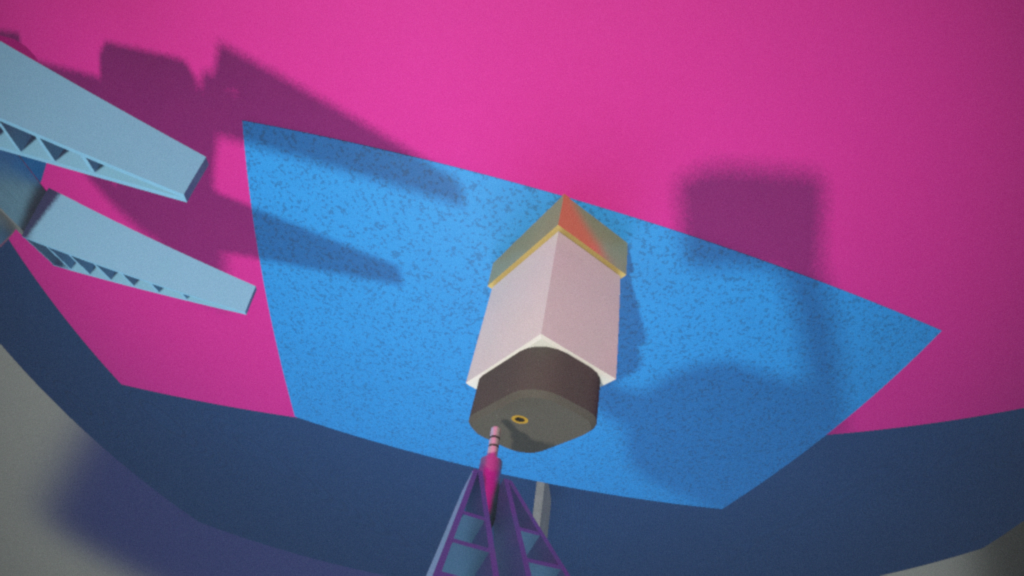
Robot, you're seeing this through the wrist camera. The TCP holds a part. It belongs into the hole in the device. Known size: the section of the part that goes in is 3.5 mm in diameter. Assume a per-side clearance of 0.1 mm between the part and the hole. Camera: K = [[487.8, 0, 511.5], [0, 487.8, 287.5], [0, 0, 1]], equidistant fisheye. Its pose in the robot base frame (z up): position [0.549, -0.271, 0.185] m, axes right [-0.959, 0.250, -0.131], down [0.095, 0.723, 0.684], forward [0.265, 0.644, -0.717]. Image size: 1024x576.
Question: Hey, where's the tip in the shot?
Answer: x=496, y=428
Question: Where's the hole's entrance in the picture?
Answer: x=519, y=419
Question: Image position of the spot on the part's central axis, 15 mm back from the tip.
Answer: x=491, y=464
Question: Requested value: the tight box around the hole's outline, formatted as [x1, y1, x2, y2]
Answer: [514, 417, 524, 422]
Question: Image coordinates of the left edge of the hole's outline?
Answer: x=514, y=418
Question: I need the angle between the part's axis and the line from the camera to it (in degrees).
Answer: 53
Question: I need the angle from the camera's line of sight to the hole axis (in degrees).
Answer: 63
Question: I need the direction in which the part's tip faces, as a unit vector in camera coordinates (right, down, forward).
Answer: [0.09, -0.59, 0.80]
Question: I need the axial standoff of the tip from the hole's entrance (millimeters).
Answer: 7
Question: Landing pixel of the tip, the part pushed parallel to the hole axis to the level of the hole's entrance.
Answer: x=499, y=411
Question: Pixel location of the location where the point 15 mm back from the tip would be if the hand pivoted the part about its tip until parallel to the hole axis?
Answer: x=487, y=467
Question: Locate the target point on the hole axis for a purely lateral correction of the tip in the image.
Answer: x=516, y=435
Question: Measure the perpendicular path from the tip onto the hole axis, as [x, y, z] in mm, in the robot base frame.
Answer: [-6.0, 5.2, 0.1]
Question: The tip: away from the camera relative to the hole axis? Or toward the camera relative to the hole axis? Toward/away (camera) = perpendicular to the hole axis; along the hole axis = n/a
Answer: toward
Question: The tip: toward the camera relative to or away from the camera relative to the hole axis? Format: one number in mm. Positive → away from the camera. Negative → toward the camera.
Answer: -3
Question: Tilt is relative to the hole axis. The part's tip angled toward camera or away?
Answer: away
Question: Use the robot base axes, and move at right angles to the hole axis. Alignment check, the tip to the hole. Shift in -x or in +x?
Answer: -x
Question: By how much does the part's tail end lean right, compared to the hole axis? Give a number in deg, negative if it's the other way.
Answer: +3
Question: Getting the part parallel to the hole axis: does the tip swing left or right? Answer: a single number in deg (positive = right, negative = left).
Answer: +3
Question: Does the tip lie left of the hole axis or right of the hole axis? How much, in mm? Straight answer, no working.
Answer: 7 mm left
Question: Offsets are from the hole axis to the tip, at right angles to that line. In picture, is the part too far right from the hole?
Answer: No
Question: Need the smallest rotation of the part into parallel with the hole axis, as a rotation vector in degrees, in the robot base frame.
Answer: [-9, 7, 0]
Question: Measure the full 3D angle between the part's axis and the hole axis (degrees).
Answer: 11
